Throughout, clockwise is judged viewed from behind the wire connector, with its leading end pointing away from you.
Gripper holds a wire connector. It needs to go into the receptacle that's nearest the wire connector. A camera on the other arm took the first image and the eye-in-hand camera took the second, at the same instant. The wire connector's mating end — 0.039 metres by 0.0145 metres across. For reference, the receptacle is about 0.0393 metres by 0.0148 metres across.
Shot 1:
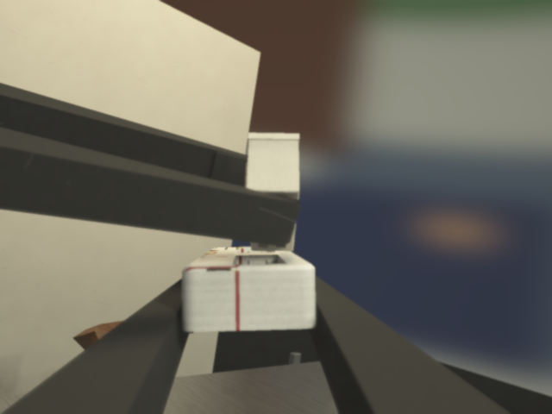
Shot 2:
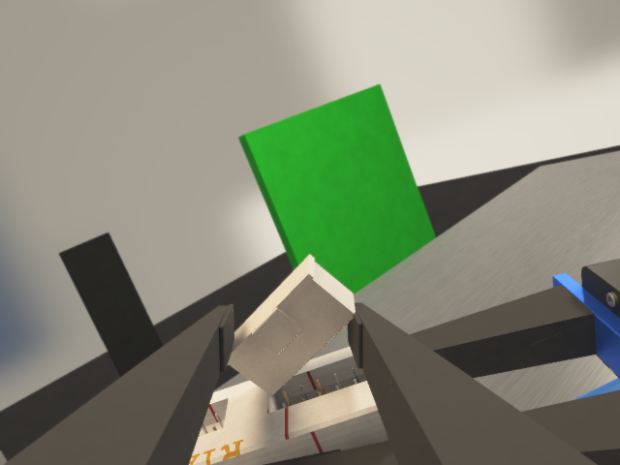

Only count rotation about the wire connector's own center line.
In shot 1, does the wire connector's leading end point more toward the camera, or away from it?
Toward

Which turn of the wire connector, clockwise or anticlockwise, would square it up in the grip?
Anticlockwise
